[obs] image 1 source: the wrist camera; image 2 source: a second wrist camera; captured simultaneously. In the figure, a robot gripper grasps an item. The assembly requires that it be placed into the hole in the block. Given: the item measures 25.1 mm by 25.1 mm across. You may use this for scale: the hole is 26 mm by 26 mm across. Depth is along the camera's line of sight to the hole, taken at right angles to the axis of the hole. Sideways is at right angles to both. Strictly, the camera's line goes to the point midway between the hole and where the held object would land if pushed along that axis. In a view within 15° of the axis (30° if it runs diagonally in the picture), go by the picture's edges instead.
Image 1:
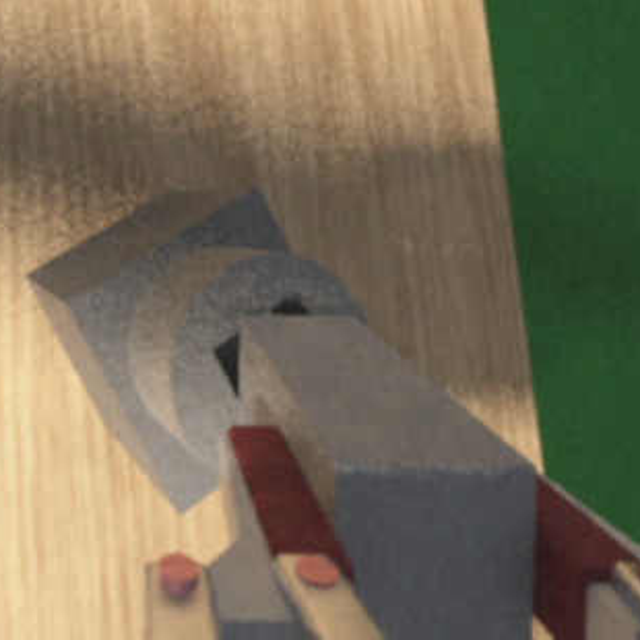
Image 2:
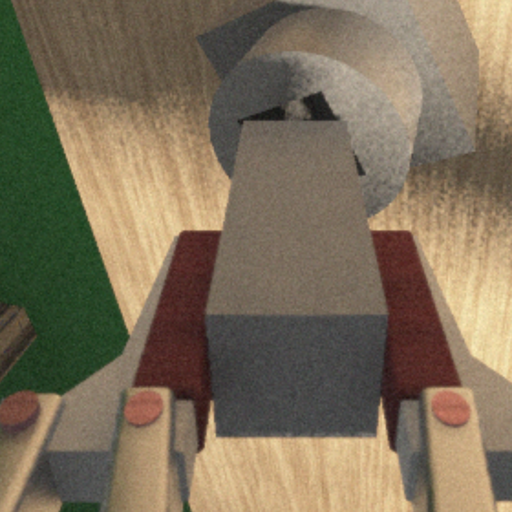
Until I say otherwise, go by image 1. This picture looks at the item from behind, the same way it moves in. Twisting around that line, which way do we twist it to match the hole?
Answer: Counterclockwise.
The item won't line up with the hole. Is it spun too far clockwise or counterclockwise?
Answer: It's spun 28° too far clockwise.
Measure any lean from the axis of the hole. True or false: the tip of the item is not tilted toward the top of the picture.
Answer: False
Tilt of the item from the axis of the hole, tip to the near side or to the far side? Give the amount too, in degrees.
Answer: Far side, 13 degrees
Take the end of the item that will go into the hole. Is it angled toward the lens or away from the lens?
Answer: Away from the lens
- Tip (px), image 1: (295, 370)
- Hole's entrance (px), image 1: (281, 368)
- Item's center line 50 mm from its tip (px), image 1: (389, 501)
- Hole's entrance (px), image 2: (301, 147)
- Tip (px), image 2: (294, 165)
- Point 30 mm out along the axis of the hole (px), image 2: (262, 223)
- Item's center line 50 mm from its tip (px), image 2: (296, 313)
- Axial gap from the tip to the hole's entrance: 7 mm
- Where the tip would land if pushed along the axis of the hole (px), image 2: (302, 150)
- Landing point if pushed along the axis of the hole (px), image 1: (279, 363)
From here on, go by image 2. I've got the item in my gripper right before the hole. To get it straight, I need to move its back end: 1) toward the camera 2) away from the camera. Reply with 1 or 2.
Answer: 2
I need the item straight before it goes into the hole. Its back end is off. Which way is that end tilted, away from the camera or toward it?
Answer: Toward the camera.
